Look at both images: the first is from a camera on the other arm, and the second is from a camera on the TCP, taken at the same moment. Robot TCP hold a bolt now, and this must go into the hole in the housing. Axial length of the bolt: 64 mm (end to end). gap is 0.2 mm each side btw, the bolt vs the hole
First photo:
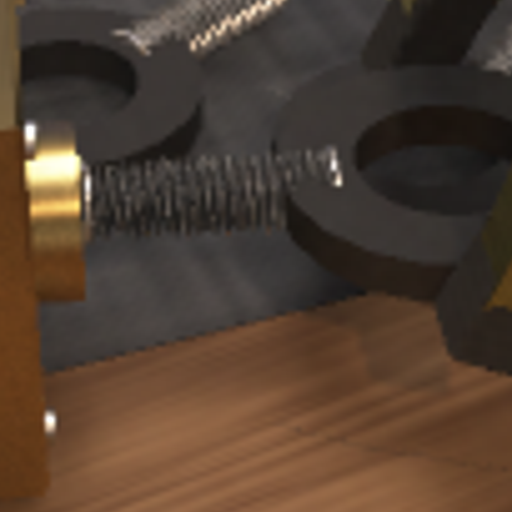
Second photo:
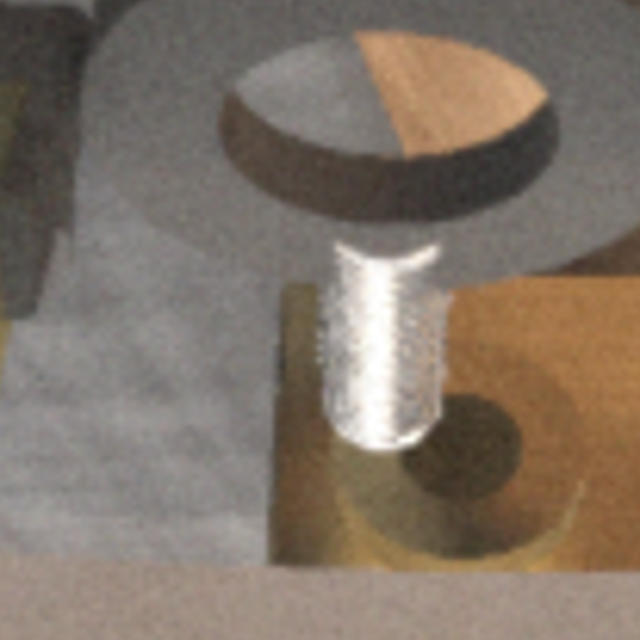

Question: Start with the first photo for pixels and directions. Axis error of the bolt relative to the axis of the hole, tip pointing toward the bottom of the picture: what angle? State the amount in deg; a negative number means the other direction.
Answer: 0
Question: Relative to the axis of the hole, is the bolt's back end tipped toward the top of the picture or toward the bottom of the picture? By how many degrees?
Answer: 0°
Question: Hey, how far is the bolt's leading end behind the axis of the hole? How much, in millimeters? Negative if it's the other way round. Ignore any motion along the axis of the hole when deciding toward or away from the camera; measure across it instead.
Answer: 7.5
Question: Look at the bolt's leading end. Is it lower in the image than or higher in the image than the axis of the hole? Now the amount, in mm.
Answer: higher, 0.8 mm
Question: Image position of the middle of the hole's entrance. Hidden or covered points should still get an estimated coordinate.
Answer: (78, 211)
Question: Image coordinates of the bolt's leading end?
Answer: (83, 204)
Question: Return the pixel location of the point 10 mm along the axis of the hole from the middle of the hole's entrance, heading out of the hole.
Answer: (164, 205)
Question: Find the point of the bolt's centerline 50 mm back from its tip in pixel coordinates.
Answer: (499, 174)
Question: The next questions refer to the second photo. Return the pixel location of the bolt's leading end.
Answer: (382, 399)
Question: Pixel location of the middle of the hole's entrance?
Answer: (460, 446)
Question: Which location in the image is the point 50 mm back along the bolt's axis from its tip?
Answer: (391, 41)
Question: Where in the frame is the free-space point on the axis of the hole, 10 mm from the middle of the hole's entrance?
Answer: (465, 392)
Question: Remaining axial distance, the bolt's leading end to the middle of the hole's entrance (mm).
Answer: 0.8 mm
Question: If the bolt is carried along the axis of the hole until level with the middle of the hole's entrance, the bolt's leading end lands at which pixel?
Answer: (382, 403)
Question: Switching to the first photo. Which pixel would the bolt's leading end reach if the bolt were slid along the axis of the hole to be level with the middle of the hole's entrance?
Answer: (76, 205)
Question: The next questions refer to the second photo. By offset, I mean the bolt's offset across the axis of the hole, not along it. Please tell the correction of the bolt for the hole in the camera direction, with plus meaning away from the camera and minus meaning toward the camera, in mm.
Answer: -3.7 mm
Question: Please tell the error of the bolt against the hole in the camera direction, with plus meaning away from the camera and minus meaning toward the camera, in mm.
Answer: +3.7 mm
